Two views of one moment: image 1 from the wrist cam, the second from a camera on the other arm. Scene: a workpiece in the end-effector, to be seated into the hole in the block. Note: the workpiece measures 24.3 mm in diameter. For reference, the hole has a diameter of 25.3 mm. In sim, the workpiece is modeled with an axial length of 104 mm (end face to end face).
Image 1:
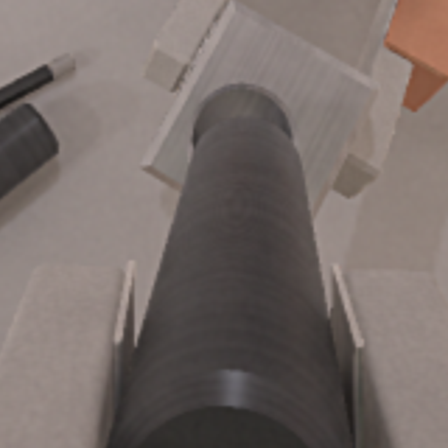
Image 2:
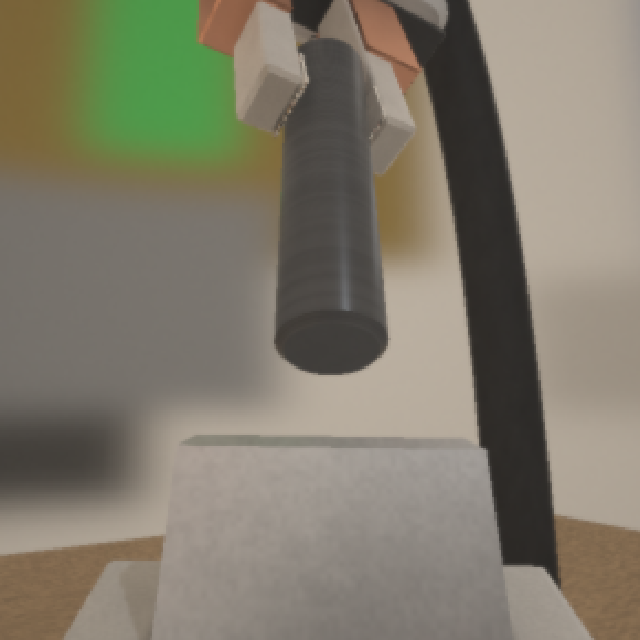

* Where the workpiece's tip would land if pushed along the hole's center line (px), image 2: (332, 485)
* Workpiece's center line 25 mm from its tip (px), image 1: (243, 211)
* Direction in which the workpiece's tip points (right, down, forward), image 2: [0.00, 0.75, -0.66]
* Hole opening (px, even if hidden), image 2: (338, 483)
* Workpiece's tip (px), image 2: (331, 351)
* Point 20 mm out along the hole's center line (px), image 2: (337, 379)
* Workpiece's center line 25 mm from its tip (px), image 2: (329, 259)
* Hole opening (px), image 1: (242, 141)
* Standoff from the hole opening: 27 mm
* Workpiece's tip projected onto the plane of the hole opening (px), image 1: (242, 150)
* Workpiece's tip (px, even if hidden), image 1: (245, 171)

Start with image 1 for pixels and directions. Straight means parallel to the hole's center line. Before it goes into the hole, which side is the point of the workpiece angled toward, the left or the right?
It's angled toward the right.

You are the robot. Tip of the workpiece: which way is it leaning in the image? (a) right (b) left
a

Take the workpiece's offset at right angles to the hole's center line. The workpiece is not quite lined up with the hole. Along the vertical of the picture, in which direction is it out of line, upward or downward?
Downward

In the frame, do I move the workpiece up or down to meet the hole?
up

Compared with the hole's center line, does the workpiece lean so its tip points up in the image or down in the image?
Up
